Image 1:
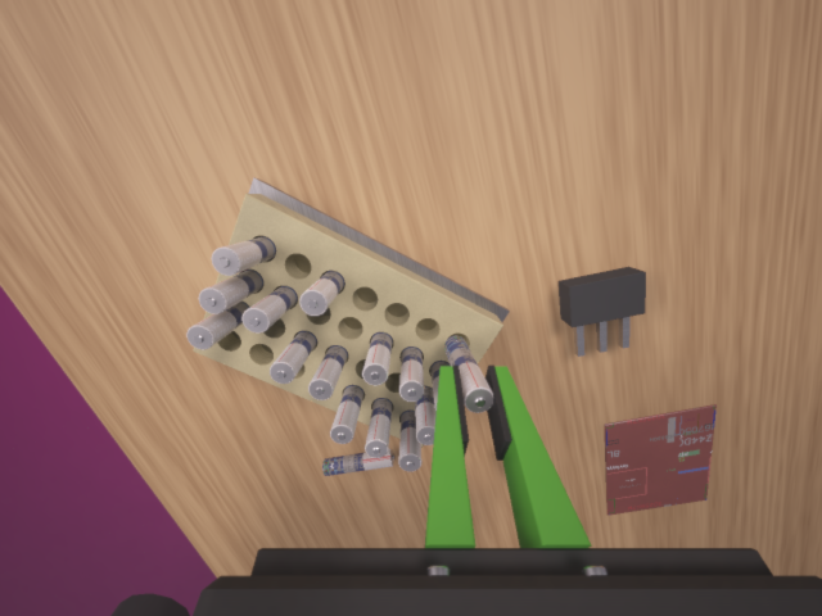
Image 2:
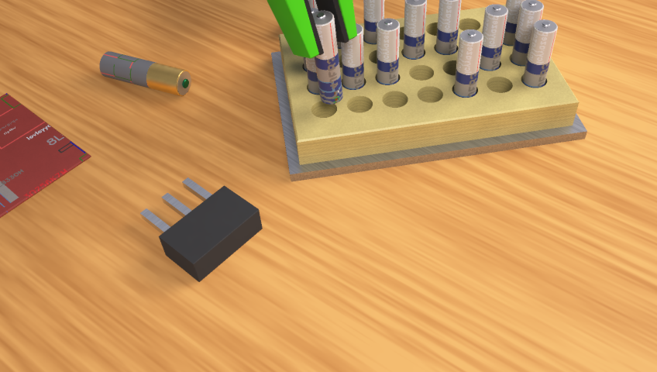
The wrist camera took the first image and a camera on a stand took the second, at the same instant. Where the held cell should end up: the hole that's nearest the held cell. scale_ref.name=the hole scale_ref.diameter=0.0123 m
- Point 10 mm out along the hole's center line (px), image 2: x=322, y=92
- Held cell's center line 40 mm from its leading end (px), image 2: x=322, y=25
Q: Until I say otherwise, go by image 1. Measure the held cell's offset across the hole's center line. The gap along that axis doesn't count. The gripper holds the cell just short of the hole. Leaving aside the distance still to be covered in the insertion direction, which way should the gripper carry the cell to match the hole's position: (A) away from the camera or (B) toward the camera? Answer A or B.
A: A
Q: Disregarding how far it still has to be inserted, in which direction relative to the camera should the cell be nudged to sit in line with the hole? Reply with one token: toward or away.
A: away
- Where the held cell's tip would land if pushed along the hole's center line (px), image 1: x=452, y=338
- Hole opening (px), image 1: x=457, y=344
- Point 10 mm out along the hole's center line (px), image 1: x=460, y=353
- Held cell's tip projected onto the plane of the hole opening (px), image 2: x=332, y=110
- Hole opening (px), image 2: x=324, y=109
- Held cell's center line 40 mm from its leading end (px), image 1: x=476, y=394
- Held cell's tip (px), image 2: x=331, y=97
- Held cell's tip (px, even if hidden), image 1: x=455, y=345
